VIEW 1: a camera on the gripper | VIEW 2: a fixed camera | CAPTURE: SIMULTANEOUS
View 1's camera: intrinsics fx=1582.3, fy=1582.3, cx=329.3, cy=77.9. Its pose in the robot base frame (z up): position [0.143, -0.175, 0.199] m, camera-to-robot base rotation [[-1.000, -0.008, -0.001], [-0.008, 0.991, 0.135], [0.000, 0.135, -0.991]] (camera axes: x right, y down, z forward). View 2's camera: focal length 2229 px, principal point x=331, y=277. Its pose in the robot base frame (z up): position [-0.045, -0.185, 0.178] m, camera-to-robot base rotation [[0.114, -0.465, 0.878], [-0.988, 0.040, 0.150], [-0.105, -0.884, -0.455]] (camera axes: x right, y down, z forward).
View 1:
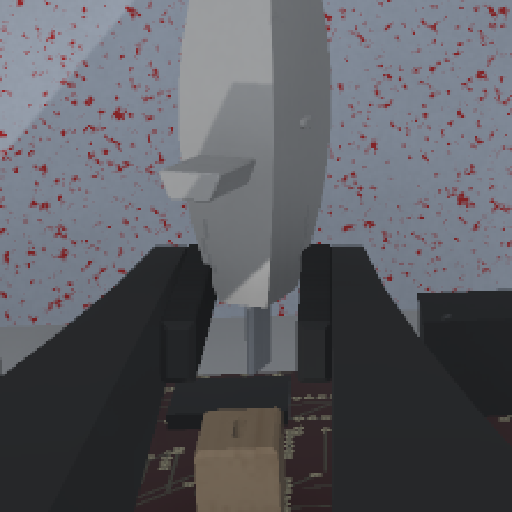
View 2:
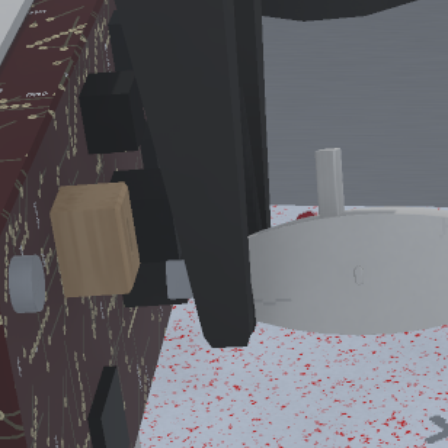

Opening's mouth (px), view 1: x=239, y=428
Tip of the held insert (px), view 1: x=259, y=367
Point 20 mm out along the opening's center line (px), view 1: x=226, y=171
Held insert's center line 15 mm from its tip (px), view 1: x=257, y=181
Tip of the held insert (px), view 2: x=167, y=280
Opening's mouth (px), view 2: x=130, y=237
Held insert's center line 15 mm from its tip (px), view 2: x=315, y=272
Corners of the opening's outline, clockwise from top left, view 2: x=127, y=217, x=133, y=253, x=132, y=257, x=126, y=221
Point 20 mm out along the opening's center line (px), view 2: x=329, y=224
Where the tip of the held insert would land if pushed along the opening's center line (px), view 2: x=134, y=282
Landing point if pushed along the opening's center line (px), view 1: x=261, y=408
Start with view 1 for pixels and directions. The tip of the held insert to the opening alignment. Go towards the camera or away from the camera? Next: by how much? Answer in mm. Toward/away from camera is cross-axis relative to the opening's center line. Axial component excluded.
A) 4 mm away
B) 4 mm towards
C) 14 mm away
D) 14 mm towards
B
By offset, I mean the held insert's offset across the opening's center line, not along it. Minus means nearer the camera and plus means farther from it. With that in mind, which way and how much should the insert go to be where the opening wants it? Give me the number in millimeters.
-4 mm
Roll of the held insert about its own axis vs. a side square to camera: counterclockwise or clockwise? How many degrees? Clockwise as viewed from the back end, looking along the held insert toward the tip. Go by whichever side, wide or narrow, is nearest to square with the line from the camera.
24 degrees clockwise
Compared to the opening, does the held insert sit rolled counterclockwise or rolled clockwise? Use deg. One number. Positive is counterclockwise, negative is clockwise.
-21
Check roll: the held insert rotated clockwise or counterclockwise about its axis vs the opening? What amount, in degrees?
21 degrees clockwise
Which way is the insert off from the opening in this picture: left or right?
right
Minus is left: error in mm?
2 mm
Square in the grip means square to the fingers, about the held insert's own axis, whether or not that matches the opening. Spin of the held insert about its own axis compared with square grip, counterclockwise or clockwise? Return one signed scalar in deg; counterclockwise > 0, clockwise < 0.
-21
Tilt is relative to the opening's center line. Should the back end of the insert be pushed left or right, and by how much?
Left, 2°
